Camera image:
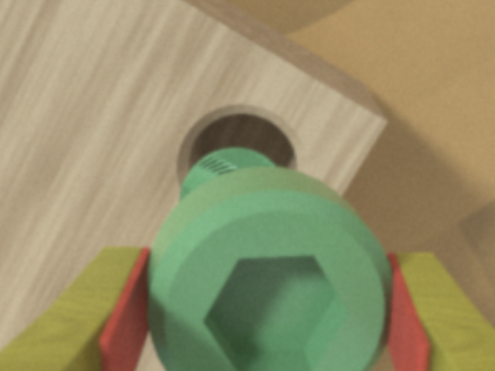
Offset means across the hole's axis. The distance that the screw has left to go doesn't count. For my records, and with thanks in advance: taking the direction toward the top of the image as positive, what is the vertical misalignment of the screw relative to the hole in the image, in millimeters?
-2.5 mm
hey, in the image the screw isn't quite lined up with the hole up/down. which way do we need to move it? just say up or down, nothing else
up
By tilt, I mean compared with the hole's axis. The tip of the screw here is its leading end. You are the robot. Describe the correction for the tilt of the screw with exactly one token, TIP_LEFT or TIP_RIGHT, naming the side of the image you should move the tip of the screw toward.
TIP_RIGHT
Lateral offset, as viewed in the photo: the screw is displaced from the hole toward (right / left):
Left
